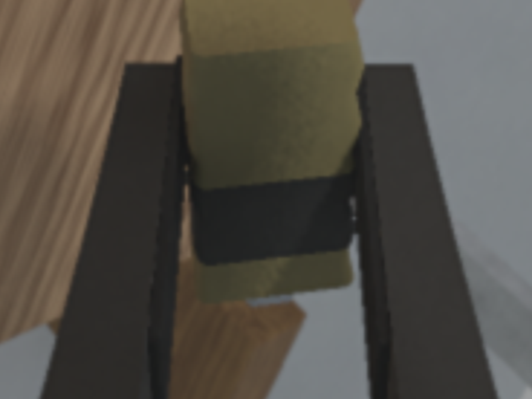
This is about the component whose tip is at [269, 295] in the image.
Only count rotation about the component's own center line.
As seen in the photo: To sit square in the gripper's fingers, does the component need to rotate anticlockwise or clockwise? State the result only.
clockwise
